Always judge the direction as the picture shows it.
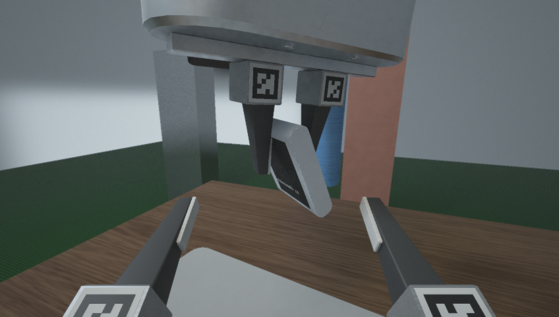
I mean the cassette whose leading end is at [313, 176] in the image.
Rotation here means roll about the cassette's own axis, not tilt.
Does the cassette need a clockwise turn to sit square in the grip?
yes
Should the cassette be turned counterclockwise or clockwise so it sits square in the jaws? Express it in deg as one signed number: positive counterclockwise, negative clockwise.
-27.5
